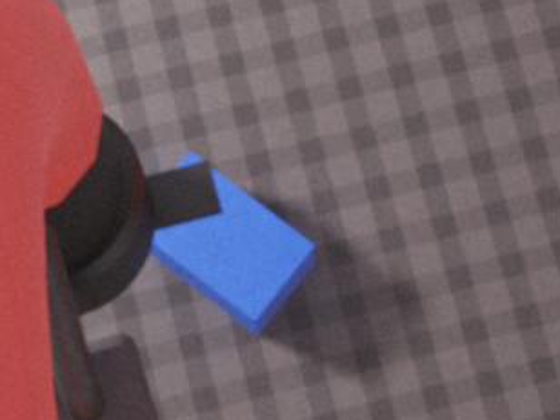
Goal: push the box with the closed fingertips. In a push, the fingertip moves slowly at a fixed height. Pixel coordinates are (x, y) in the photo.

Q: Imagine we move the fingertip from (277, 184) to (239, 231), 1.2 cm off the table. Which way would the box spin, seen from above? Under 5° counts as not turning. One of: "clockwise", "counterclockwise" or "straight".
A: straight

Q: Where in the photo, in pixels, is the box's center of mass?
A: (224, 245)

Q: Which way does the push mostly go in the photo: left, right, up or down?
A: down
